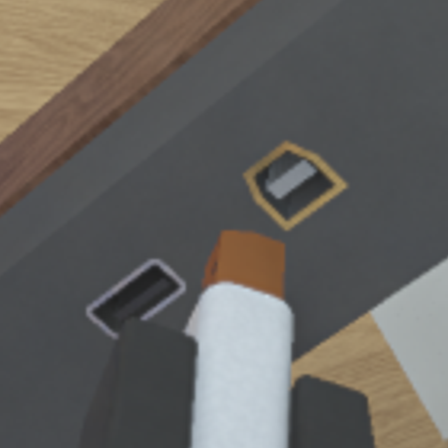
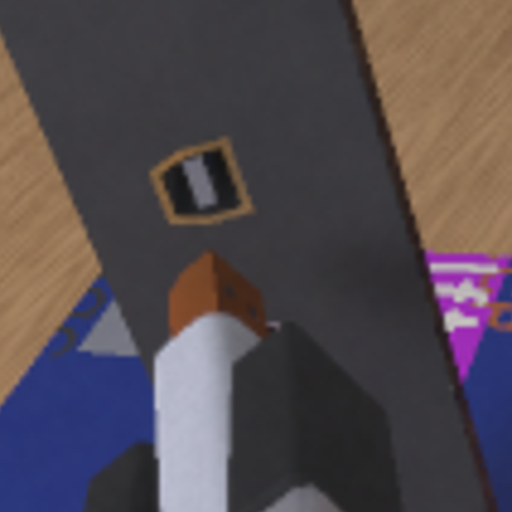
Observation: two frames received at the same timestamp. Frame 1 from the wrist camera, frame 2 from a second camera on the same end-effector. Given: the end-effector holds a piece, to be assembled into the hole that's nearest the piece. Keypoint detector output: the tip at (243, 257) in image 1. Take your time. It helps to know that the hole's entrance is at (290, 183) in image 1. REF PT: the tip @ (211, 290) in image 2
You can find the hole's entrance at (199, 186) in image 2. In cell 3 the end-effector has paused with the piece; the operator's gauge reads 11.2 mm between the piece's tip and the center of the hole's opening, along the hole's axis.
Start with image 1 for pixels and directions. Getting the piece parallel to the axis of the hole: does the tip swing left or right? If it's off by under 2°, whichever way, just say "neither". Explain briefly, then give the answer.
Tip at (243, 257)
20 mm back along its center line: (231, 381)
If it were straight, that would be at (223, 375)
The difference has a component of 8.9 px right
At about 9.94 px/mm, that's 8.9 / 9.94 = 0.9 mm
Its tail end leans asin(0.9 / 20) = 3° that way, so its tip points left
Answer: Right

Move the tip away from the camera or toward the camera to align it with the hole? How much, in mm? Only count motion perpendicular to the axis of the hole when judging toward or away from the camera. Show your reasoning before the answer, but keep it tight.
Image 1: tip at (243, 257), hole at (290, 183)
Image 2: tip at (211, 290), hole at (199, 186)
Let g be the gap along the axis, d the offset away from image 1's camera, and s the offset to the right in image 1
s ≈ -4.3 mm
In image 1 it looks 9.2 mm out along the axis: 0.53 g + 0.85 d + 0.02 s = 9.2
In image 2 it looks 0.9 mm across the axis (right is positive): 0.83 d + 0.55 s = 0.9
Solving: g = 11.2 mm, d = 3.9 mm
Answer: Toward, 3.9 mm

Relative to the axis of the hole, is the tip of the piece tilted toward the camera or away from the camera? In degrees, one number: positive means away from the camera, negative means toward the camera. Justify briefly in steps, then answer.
If it were straight, the piece would be seen about 36° from end-on
It's seen about 38° from end-on
Its tail end leans 38 - 36 = 2° away from the camera, so its tip points toward the camera
Answer: -2

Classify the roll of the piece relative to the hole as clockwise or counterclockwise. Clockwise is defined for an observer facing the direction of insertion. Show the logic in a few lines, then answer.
Across its tip, its midline runs from (213, 247) to (272, 267)
Matched to the hole, that would run from (221, 238) to (264, 276)
So it's rolled about 26° counterclockwise
Answer: Counterclockwise
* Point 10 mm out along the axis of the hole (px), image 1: (285, 229)
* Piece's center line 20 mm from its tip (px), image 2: (226, 421)
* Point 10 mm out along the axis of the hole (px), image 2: (201, 238)
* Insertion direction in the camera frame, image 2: [-0.06, -0.44, 0.90]
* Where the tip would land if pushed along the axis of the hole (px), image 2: (208, 229)
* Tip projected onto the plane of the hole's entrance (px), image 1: (252, 204)

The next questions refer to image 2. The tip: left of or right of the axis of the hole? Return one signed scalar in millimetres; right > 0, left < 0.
+0.9
